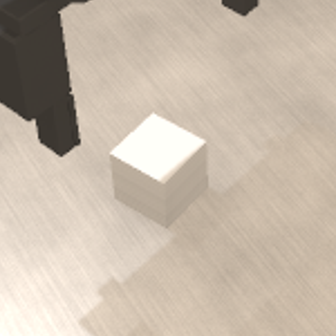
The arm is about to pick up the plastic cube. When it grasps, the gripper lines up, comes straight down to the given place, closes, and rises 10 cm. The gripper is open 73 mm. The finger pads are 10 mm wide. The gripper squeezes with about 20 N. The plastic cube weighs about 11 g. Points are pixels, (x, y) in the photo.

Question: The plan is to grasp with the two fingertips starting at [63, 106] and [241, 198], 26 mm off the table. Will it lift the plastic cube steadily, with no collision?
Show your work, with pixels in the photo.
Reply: Way in: clear.
Between the pads: nothing. They close 3 mm short of it.
Answer: No.
